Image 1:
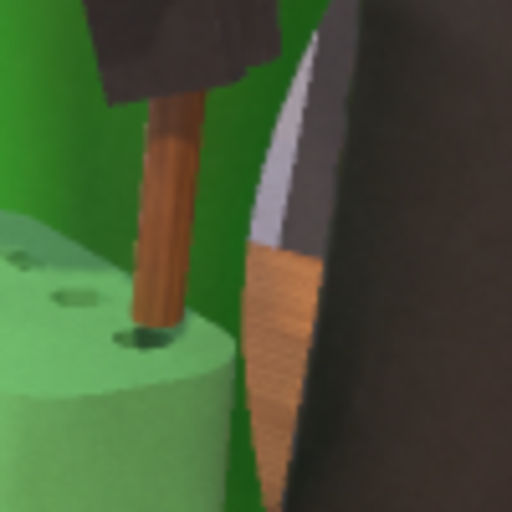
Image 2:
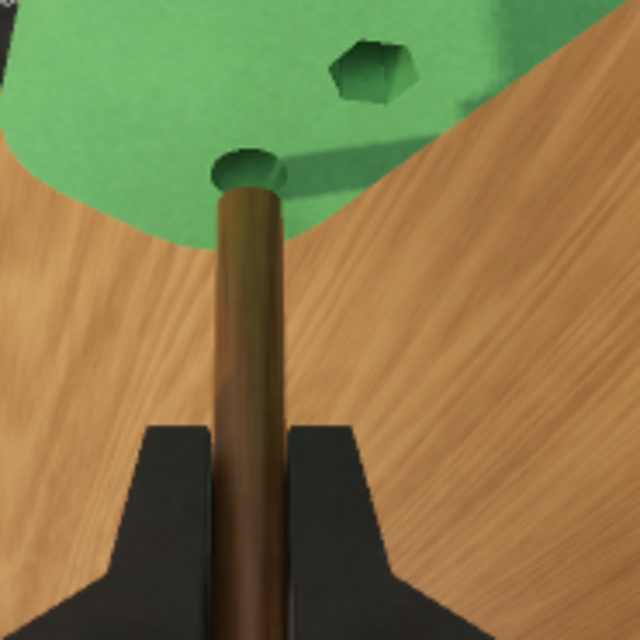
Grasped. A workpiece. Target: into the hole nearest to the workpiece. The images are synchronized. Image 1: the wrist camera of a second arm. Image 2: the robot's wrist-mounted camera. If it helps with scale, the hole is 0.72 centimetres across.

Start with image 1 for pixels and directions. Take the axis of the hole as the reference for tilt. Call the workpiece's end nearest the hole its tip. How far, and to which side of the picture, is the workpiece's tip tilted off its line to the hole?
2° to the left
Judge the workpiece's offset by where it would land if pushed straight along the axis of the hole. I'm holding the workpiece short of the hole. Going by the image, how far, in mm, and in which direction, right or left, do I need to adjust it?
1 mm, left
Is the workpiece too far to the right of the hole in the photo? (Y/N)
Y
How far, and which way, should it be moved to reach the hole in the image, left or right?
1 mm left
